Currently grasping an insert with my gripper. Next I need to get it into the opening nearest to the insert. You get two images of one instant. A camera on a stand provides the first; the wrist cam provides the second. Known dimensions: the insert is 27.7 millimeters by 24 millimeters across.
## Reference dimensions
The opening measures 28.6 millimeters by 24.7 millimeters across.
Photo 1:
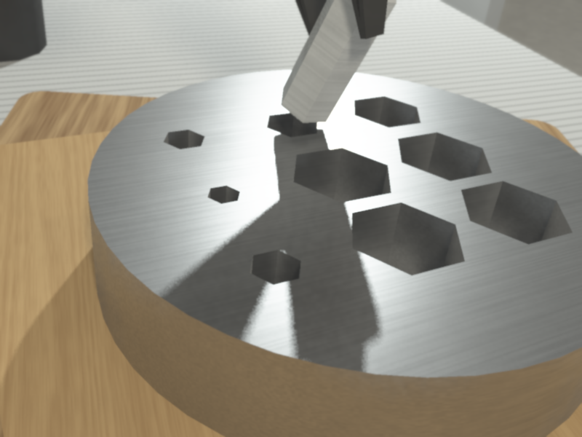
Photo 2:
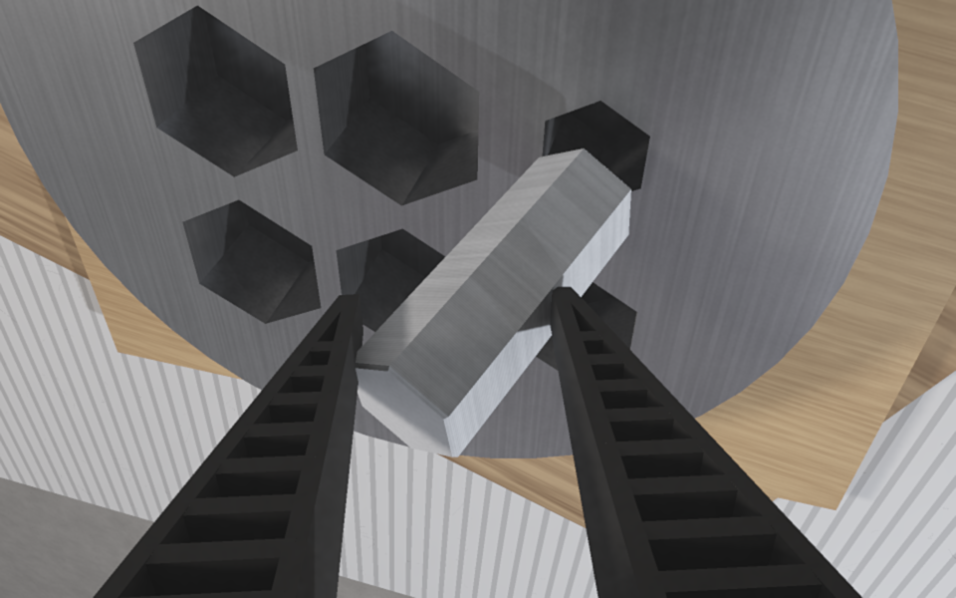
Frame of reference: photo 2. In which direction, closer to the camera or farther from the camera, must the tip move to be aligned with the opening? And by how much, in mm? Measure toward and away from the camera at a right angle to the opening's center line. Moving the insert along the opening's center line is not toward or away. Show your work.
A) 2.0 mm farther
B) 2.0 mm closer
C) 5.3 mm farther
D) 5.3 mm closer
Photo 2: tip at (585, 194), opening at (593, 155)
Photo 1: tip at (303, 106), opening at (292, 124)
Let g be the gap along the axis, d the offset away from photo 2's camera, and s the offset to the right in photo 2
s ≈ 0.8 mm
In photo 2 it looks 9.2 mm out along the axis: 0.51 g + 0.86 d = 9.2
In photo 1 it looks 9.4 mm out along the axis: 0.9 g + 0.16 d + 0.41 s = 9.4
Solving: g = 9.1 mm, d = 5.3 mm
So: D
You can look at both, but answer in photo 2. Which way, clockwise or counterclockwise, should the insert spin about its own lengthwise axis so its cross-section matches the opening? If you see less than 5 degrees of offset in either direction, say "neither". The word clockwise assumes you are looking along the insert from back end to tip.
neither
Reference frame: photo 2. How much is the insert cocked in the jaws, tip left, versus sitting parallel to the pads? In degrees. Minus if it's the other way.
-37
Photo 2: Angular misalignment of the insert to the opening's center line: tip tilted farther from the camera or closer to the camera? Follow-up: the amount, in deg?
Closer, 13 degrees
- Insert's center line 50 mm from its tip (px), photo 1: (349, 22)
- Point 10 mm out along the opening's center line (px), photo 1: (294, 105)
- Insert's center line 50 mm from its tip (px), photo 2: (462, 338)
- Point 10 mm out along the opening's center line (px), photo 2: (586, 176)
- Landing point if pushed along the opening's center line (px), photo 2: (591, 174)
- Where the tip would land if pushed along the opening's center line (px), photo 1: (301, 122)
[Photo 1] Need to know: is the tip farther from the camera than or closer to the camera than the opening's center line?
Farther
